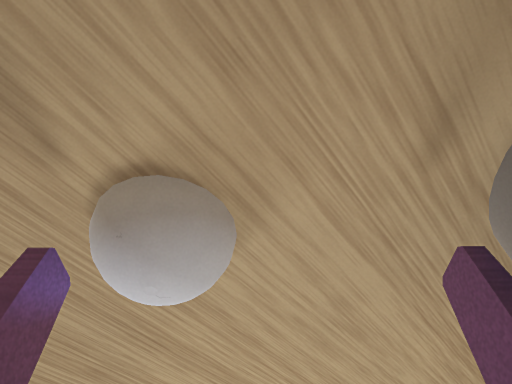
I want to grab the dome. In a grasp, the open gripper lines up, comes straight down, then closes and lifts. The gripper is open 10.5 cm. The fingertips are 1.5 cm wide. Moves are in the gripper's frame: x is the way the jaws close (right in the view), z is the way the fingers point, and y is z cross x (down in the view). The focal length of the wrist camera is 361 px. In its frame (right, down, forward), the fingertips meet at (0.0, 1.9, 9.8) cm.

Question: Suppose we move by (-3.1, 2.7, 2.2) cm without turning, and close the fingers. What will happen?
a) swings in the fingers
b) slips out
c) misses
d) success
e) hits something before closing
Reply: d

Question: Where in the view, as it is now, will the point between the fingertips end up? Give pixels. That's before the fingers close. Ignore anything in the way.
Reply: (171, 265)
